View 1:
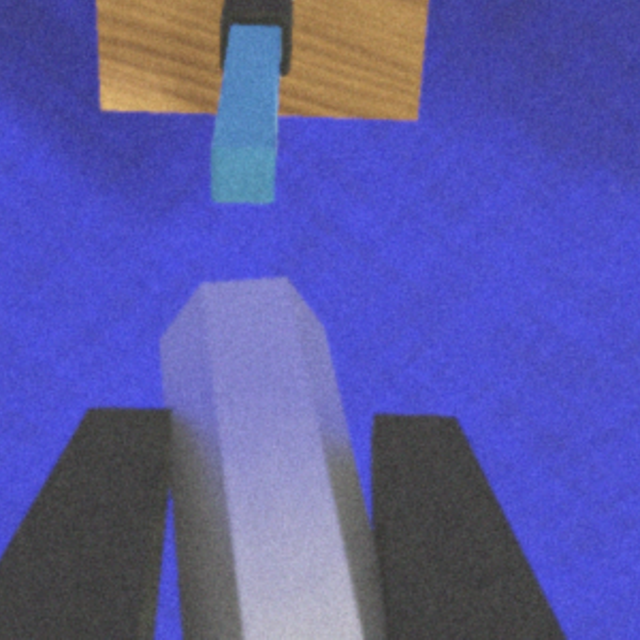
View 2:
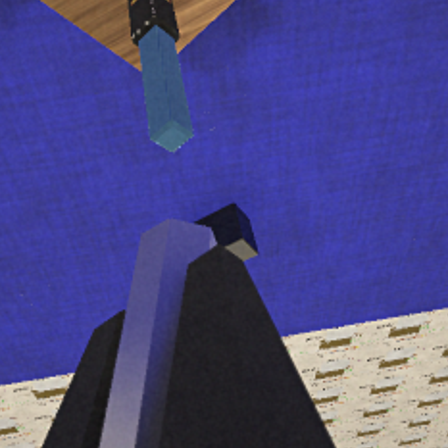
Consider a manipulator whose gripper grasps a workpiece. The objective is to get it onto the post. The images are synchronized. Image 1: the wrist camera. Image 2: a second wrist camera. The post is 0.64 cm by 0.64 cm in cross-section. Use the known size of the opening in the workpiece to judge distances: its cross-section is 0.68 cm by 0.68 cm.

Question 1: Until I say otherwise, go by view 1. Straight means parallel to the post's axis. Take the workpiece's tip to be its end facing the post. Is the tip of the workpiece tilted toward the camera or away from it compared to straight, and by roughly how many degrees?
Toward the camera, 9°

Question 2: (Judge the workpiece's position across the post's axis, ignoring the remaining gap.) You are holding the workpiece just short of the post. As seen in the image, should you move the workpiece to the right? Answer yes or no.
No

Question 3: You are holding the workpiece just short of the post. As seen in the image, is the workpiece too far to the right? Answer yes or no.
Yes

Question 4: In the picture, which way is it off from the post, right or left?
right

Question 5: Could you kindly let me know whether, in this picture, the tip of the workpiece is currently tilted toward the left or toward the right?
The tip is tilted toward the left.
